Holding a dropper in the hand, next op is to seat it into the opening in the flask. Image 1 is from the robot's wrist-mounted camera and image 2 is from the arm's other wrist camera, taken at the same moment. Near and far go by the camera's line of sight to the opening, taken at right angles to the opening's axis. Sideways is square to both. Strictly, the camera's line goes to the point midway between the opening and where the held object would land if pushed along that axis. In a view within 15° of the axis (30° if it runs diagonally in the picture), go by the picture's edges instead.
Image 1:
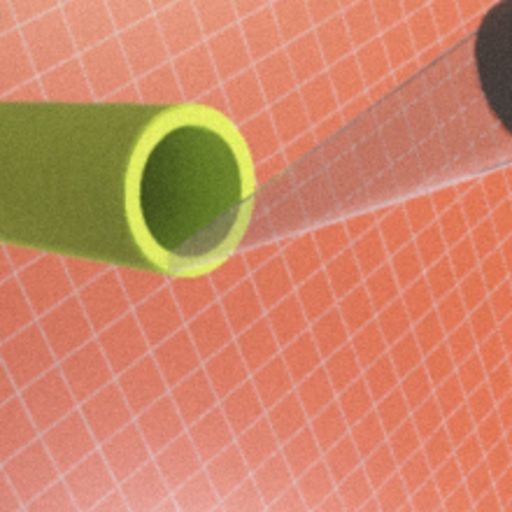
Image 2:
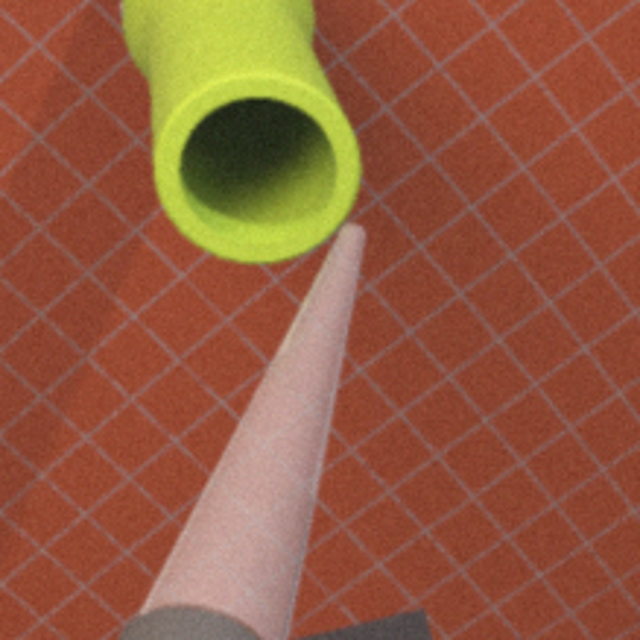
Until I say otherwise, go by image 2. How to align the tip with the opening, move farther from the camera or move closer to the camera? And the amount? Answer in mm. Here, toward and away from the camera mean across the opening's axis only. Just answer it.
Closer, 6.6 mm
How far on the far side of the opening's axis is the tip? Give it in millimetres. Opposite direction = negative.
6.6
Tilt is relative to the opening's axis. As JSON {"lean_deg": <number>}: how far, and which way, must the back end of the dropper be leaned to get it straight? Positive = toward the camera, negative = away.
{"lean_deg": 9}
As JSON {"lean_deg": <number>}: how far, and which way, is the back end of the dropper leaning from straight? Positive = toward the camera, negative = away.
{"lean_deg": -9}
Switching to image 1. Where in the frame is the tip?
x=174, y=262
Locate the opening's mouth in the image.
x=192, y=191
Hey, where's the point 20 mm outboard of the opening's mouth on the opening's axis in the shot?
x=322, y=203
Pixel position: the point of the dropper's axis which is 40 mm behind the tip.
x=414, y=140
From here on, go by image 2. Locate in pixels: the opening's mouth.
x=258, y=171
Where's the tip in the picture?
x=353, y=233
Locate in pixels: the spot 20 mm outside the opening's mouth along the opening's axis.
x=276, y=242
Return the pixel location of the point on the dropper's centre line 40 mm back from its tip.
x=250, y=527
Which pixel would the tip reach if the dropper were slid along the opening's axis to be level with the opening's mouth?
x=347, y=216
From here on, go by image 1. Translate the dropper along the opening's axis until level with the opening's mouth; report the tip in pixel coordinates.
x=145, y=257
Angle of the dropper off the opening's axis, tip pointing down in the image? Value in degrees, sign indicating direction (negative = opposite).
18
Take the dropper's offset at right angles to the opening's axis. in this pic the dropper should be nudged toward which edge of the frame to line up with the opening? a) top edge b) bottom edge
a
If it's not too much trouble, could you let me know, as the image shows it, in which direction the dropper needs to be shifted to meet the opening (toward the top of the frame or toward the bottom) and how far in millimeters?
Toward the top of the frame, 7.7 mm
